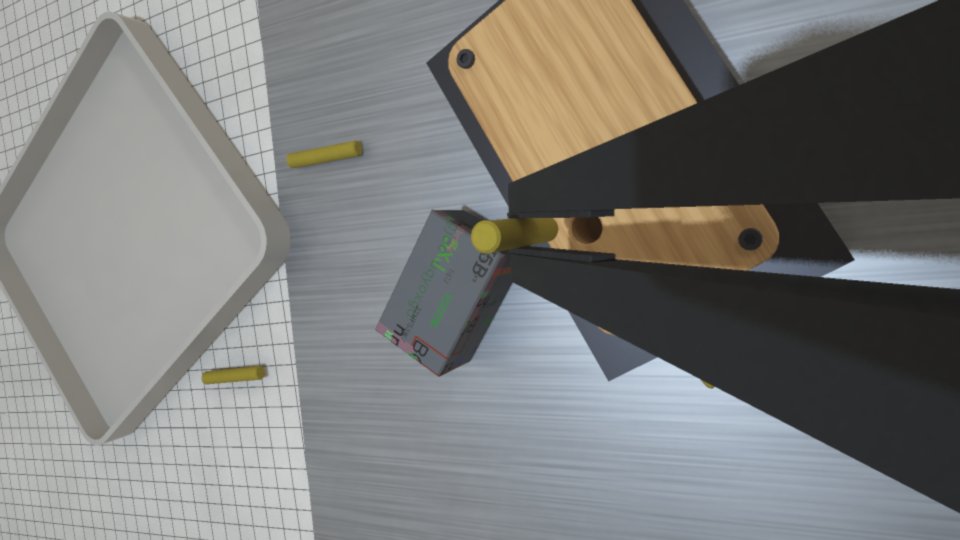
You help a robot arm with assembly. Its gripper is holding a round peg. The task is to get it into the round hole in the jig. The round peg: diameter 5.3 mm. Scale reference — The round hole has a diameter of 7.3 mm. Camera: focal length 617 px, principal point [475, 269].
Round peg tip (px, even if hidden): [546, 228]
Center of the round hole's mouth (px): [586, 228]
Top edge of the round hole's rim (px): [585, 212]
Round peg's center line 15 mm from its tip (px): [519, 232]
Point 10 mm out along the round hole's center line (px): [574, 229]
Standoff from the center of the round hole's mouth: 19 mm
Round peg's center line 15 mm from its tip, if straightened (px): [520, 230]
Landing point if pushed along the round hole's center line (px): [573, 227]

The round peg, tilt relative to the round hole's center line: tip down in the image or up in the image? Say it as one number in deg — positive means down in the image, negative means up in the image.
-1

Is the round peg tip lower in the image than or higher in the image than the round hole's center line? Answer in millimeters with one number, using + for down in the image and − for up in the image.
0

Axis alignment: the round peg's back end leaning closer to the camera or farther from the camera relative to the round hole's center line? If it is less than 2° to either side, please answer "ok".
ok

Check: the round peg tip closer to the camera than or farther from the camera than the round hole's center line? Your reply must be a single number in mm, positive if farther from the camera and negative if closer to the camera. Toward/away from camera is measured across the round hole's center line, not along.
3

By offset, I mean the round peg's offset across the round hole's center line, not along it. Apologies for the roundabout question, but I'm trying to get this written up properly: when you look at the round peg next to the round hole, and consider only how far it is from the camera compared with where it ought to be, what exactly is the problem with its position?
It's too far from the camera
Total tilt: 2°
